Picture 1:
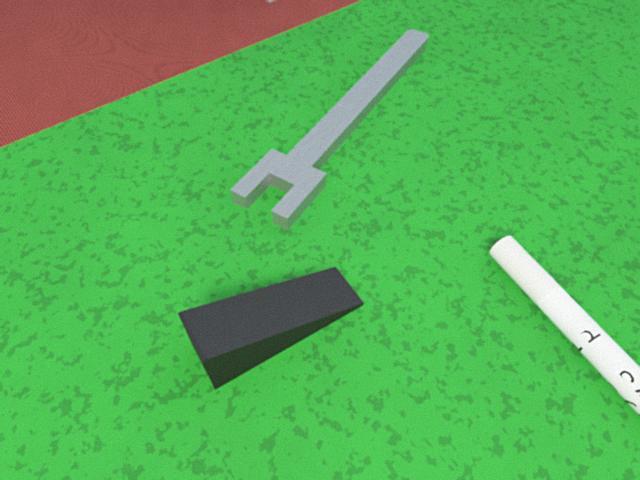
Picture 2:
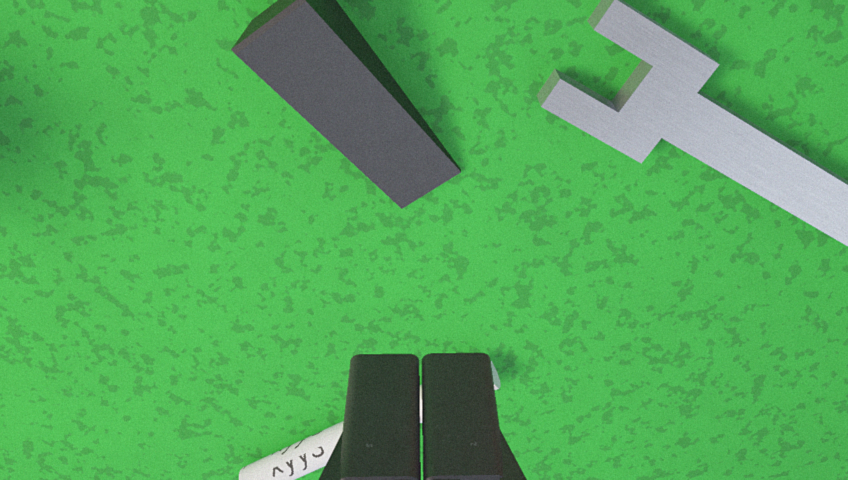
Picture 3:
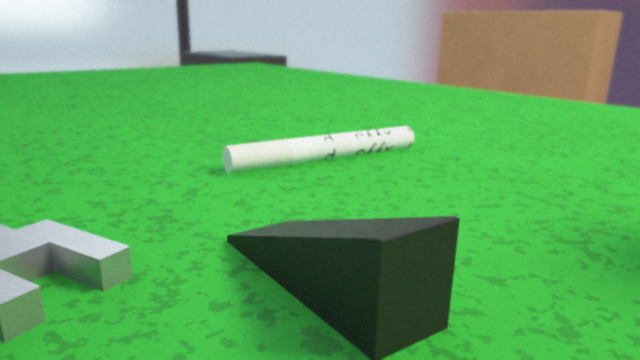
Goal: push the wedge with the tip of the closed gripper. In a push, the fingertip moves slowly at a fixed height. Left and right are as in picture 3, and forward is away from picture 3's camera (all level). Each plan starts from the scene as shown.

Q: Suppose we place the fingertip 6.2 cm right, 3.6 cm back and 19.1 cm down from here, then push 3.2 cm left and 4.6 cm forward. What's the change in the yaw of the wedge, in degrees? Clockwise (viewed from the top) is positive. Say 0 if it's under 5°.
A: 14

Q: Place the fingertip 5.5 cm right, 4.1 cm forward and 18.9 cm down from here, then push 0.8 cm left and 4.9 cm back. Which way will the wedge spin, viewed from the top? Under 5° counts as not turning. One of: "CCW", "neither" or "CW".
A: CW

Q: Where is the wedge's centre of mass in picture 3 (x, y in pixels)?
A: (343, 261)

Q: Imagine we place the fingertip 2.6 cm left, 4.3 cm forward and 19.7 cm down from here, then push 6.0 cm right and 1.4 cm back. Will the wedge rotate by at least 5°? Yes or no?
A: Yes

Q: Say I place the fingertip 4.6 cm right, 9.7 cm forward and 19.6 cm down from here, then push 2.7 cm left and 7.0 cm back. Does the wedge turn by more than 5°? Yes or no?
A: Yes

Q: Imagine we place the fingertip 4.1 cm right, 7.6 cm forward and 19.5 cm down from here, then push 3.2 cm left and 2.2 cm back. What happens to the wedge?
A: It slides, and turns counterclockwise by about 25° (seen from above).

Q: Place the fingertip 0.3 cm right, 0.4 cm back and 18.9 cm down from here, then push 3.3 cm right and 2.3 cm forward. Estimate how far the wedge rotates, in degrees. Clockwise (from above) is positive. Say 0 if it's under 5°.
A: -25
